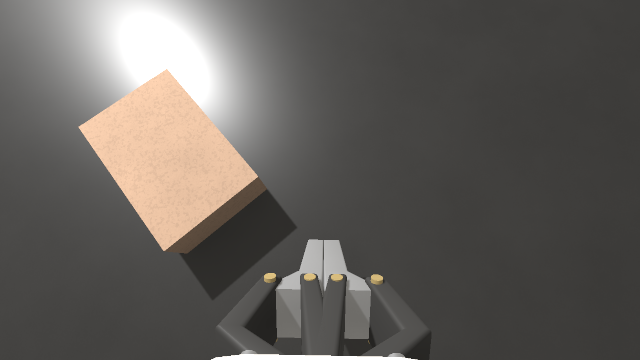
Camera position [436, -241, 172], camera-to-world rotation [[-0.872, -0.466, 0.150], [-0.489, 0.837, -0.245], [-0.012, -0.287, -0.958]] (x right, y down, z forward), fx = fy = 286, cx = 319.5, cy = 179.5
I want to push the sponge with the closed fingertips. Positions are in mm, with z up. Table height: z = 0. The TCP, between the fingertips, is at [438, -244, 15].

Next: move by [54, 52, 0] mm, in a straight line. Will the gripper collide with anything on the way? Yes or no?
No

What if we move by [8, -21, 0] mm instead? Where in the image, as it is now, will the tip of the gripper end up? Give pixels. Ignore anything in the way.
[330, 215]

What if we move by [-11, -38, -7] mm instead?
[372, 208]
